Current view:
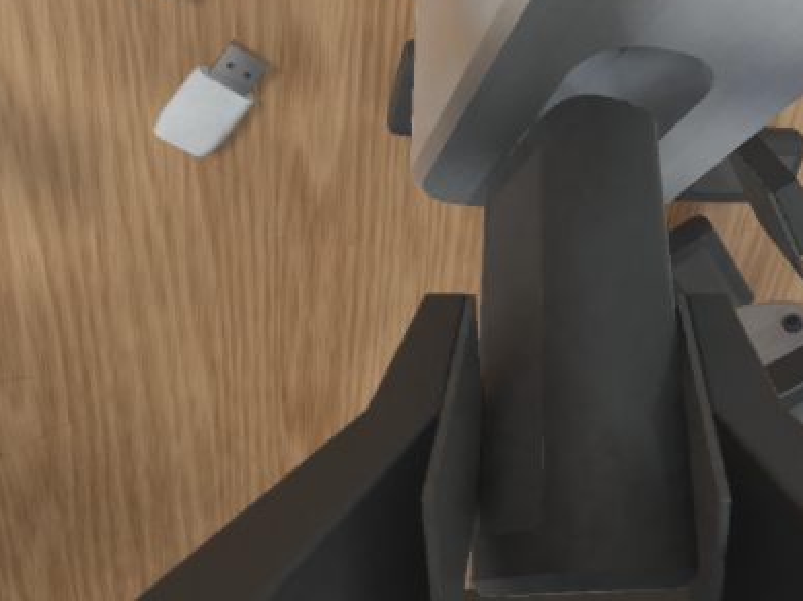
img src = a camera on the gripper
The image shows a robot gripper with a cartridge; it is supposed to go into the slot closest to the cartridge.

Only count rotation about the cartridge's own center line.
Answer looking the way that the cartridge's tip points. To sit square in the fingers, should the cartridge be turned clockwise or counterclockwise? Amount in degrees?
counterclockwise, 26.1 deg

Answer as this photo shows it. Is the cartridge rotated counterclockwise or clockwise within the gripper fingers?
clockwise

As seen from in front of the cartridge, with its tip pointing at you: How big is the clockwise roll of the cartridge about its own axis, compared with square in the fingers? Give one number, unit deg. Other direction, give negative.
-26.1
